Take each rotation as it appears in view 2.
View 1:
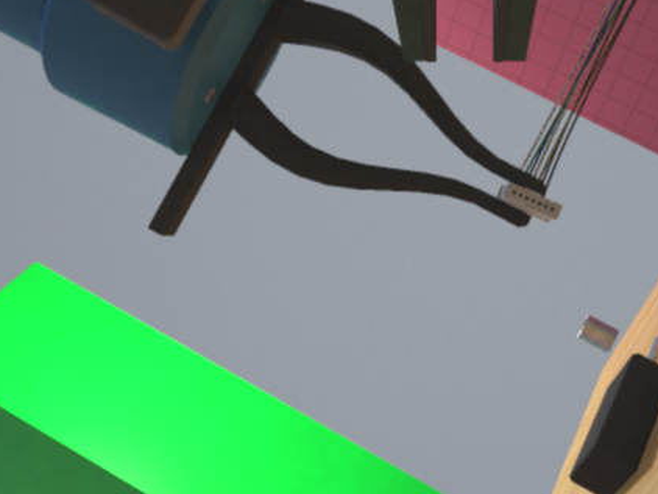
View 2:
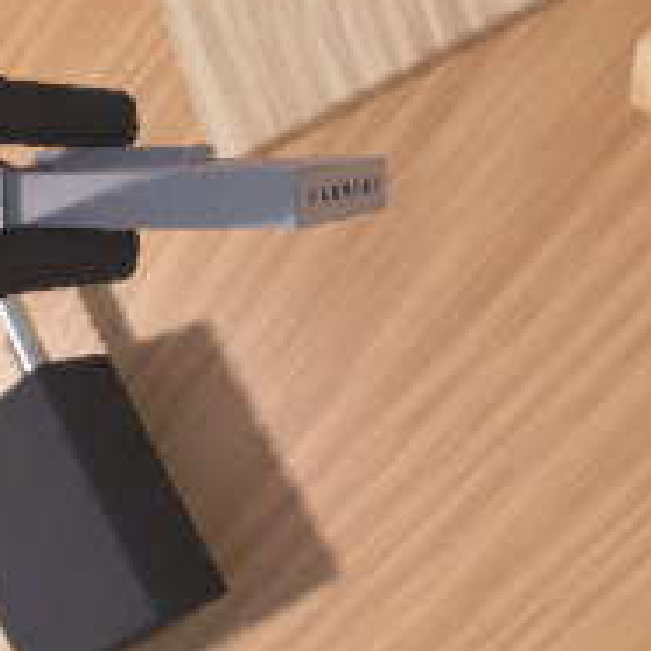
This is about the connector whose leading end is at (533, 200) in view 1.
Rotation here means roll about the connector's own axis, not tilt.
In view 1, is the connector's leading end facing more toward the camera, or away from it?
toward
